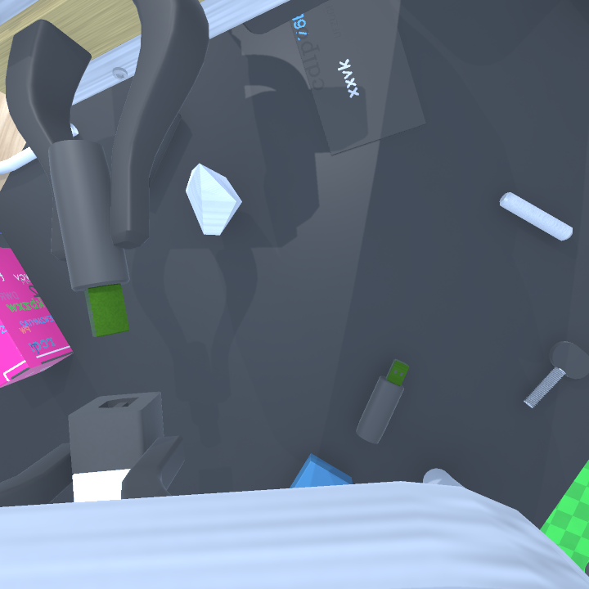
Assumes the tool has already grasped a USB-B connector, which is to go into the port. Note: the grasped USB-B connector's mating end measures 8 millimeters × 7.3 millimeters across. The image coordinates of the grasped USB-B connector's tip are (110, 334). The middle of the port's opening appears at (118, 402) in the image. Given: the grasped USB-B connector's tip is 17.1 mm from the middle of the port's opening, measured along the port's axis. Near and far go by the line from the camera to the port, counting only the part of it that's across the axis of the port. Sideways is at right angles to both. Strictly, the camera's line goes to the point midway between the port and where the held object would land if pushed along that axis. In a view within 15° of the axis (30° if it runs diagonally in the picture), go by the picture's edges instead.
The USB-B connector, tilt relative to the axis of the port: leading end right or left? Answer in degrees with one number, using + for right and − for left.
6.0

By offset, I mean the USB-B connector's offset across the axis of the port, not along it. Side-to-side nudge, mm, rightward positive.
0.6 mm

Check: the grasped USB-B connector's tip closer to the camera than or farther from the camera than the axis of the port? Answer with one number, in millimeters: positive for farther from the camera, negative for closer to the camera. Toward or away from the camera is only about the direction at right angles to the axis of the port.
1.0

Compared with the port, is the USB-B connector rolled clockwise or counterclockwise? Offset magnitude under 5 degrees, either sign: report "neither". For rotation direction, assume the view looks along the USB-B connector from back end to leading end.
Counterclockwise

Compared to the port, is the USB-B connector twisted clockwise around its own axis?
No

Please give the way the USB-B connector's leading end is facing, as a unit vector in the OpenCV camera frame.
[0.18, 0.98, 0.01]

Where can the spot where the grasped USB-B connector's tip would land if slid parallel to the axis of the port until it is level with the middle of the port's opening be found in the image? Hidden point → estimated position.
(115, 402)
